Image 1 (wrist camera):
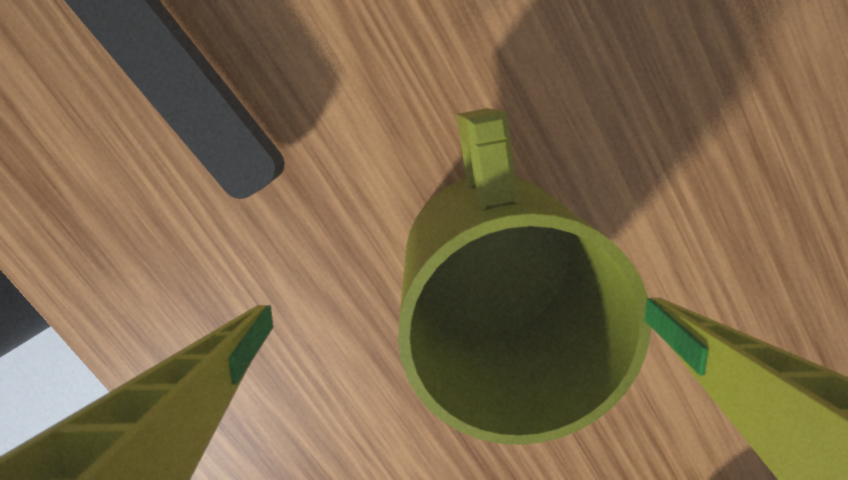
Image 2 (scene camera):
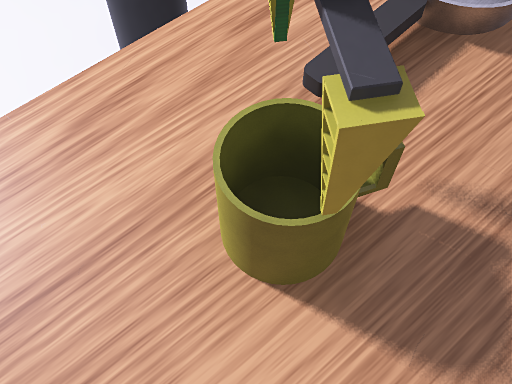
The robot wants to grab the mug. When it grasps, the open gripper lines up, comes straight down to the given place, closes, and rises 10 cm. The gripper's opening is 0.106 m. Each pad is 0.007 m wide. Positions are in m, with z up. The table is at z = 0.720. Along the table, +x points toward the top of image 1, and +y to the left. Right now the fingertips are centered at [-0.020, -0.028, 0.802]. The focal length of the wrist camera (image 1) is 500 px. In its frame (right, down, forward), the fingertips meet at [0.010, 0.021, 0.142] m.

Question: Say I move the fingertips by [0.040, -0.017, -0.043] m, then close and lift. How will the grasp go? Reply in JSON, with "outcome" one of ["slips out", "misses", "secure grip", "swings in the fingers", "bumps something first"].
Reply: {"outcome": "secure grip"}

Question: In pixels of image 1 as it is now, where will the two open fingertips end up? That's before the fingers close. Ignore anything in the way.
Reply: [348, 156] and [656, 150]
